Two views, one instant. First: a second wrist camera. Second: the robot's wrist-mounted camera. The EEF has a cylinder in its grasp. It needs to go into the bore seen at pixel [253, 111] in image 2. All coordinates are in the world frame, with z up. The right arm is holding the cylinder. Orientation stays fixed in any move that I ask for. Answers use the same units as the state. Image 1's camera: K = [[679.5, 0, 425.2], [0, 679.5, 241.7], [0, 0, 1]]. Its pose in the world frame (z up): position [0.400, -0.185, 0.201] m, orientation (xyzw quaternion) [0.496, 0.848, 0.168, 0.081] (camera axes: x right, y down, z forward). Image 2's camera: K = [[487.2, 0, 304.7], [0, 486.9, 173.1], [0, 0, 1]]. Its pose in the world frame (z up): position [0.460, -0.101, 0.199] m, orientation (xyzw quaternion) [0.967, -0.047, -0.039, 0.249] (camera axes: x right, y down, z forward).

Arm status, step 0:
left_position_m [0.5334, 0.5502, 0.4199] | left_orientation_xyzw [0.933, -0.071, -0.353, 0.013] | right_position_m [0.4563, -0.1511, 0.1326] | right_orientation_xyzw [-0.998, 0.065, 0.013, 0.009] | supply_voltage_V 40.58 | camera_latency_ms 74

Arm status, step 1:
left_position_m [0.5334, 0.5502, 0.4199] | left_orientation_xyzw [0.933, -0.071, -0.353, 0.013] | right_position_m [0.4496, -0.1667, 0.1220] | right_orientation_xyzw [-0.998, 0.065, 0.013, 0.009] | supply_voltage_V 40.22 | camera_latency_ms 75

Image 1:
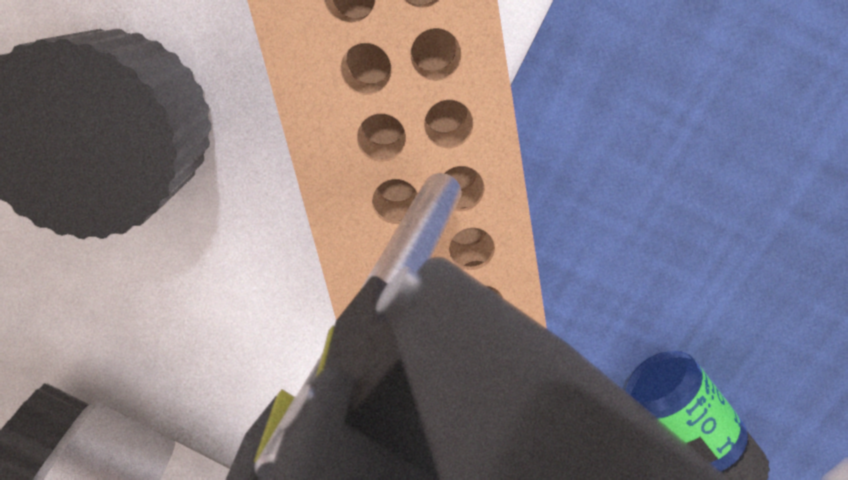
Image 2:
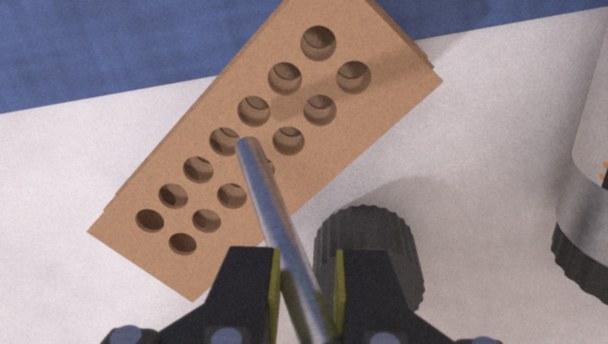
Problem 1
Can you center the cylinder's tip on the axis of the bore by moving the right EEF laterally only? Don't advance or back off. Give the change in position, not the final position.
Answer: [0.0010, 0.0058, 0.0000]
